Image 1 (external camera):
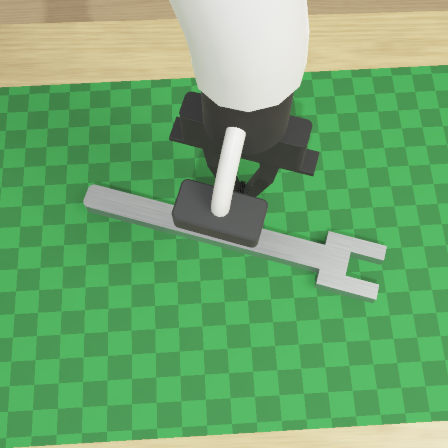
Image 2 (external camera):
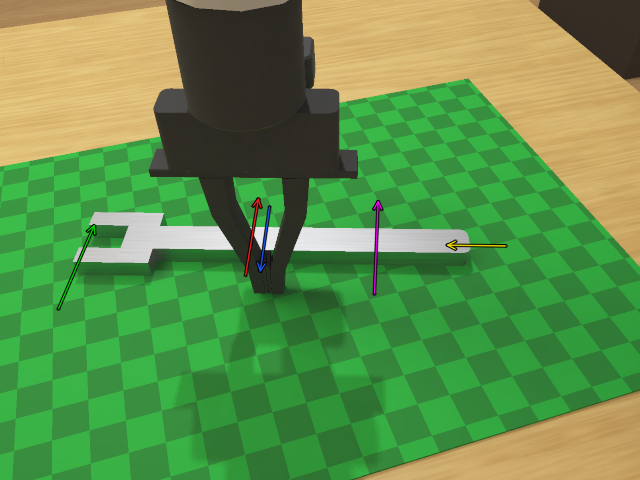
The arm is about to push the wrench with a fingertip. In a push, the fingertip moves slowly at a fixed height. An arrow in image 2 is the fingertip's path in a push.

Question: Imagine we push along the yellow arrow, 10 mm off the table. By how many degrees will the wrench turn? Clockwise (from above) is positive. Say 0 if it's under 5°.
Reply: 0
